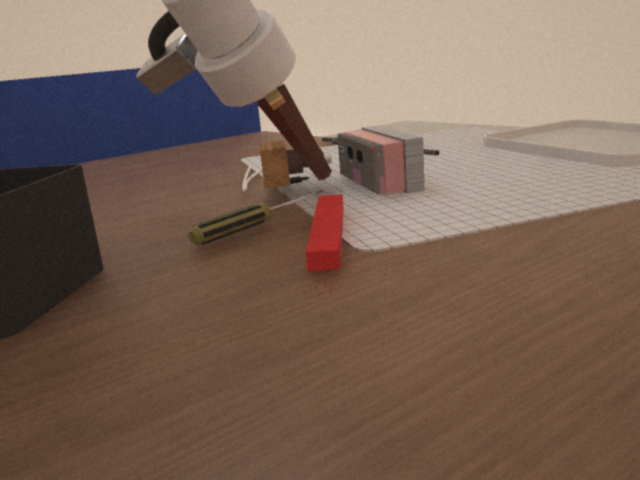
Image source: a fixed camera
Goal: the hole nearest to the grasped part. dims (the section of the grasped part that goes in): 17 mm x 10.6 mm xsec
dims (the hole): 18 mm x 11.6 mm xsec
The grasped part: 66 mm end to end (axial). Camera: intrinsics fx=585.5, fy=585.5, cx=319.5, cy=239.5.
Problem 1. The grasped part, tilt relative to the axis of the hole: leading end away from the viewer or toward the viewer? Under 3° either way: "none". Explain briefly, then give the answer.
If it were straight, the grasped part would be seen about 74° from end-on
It's seen about 85° from end-on
Its rear end leans 85 - 74 = 11° away from the viewer, so its leading end points toward the viewer
Final answer: Toward

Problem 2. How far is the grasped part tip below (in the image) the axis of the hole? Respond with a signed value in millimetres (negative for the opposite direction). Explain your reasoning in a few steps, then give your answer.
Leading end at [330, 157], hole at [350, 152]
Gap along the axis ≈ 19.8 mm
Pushed straight in, it lands at [349, 154]
Its miss has a component of 2.0 px toward the bottom of the picture
Scale that way ≈ 1.04 px/mm
Offset = 2.0 / 1.04 = 1.9 mm
Final answer: +1.9

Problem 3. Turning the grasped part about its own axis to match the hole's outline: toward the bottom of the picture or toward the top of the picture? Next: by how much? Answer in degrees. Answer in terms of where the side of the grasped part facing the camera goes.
0°

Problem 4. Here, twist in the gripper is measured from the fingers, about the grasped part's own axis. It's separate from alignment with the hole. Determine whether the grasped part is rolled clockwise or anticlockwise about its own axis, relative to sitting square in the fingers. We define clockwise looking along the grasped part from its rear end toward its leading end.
Anticlockwise

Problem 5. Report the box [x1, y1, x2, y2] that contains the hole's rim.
[347, 146, 353, 159]

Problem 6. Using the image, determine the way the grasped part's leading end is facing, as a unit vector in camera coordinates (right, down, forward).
[0.99, -0.12, 0.06]

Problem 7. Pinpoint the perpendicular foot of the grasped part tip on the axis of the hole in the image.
[330, 155]

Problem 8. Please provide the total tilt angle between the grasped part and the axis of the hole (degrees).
11°
